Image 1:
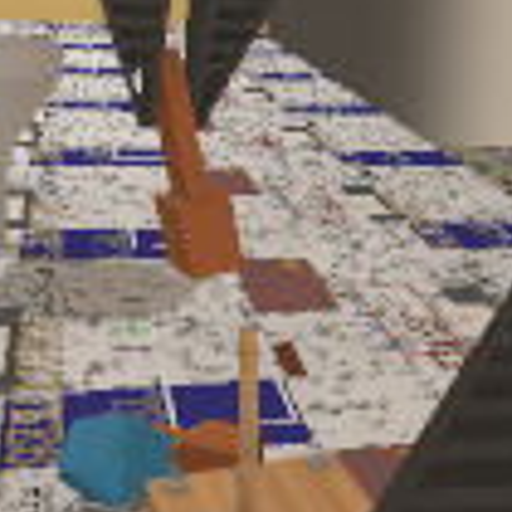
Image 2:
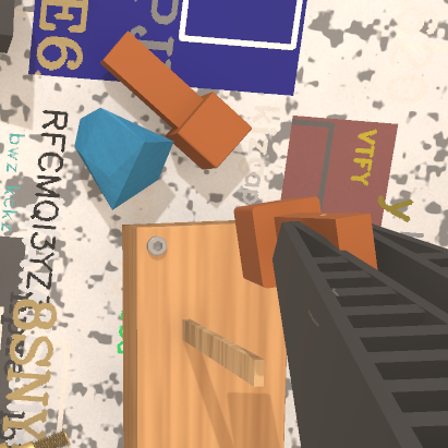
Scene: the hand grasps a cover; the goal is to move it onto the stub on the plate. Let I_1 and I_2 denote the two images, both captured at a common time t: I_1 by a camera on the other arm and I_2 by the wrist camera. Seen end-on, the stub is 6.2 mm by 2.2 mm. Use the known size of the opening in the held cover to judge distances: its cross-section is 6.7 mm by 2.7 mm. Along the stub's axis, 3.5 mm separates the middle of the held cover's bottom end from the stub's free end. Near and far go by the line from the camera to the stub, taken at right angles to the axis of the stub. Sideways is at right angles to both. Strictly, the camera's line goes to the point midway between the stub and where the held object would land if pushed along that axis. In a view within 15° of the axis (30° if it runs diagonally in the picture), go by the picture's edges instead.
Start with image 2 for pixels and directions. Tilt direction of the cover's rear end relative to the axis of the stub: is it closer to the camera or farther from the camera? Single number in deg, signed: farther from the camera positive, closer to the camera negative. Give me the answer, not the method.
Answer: -11
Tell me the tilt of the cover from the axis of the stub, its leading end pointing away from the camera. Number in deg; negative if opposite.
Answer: 11
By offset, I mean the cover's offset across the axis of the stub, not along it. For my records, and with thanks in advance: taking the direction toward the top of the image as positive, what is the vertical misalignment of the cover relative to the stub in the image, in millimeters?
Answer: +27.9 mm
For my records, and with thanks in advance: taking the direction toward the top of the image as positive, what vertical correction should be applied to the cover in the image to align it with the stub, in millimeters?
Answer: -27.9 mm
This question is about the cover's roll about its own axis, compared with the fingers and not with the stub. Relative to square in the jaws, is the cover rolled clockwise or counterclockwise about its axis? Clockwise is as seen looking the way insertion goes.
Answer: Counterclockwise
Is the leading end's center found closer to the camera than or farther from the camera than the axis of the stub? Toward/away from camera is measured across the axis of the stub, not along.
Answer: Closer
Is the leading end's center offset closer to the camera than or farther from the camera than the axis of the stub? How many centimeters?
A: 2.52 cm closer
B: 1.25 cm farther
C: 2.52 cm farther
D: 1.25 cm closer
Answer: D
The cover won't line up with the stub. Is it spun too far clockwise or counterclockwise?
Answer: It's spun 8° too far counterclockwise.
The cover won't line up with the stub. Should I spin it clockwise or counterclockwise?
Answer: Spin it 8° clockwise.
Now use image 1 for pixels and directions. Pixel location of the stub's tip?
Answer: (249, 330)
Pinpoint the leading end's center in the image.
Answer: (206, 265)
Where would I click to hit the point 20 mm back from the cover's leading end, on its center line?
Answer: (187, 176)
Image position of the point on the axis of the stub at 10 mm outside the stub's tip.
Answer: (249, 281)
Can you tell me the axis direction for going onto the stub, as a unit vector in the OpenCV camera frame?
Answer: [-0.08, 0.94, 0.32]
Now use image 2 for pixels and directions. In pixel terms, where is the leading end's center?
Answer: (267, 239)
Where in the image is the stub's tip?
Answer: (259, 373)
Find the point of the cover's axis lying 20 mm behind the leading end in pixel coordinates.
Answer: (297, 244)
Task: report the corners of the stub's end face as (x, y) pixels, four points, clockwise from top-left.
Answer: (254, 359), (264, 359), (263, 386), (254, 386)
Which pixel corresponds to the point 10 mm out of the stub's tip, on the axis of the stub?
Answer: (281, 386)
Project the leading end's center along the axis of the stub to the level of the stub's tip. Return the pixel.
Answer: (259, 238)
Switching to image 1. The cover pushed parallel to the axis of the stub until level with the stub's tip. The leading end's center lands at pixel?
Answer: (206, 281)
